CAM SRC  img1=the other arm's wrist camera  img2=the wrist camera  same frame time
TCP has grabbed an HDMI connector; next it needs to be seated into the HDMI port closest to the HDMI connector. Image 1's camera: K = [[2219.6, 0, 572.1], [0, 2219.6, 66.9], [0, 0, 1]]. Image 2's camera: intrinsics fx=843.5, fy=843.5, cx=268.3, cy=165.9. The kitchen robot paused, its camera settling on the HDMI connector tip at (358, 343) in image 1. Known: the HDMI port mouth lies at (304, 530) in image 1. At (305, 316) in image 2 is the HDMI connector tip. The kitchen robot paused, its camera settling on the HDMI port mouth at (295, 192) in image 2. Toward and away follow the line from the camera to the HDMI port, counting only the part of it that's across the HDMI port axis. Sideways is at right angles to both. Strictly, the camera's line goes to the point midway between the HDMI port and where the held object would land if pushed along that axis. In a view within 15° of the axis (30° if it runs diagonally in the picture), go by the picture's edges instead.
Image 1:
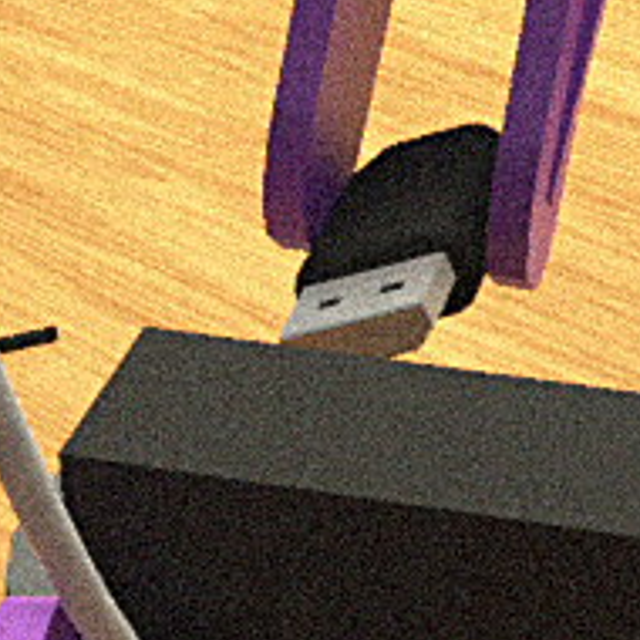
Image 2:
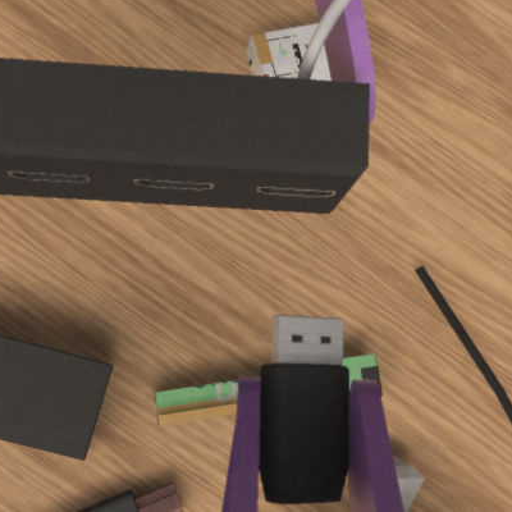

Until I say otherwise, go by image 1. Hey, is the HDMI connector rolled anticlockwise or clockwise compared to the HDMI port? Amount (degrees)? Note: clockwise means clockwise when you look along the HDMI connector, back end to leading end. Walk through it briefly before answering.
Across its leading end, its midline runs from (347, 321) to (368, 364)
Matched to the HDMI port, that would run from (357, 320) to (358, 365)
So it's rolled about 23° clockwise
=> clockwise, 23°
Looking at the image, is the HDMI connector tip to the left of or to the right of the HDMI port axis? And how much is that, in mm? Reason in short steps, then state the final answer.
Leading end at (358, 343), HDMI port at (304, 530)
Gap along the axis ≈ 24.4 mm
Pushed straight in, it lands at (269, 516)
Its miss has a component of 37.9 px to the left
Scale that way ≈ 13.14 px/mm
Offset = 37.9 / 13.14 = 2.9 mm
=> left, 2.9 mm
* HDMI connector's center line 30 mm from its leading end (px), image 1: (437, 179)
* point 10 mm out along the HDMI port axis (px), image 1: (341, 453)
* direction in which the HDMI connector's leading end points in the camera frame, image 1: [-0.17, 0.42, -0.89]
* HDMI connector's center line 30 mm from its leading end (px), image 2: (303, 483)
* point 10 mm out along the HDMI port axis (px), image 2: (293, 242)
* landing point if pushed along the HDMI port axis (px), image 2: (309, 192)
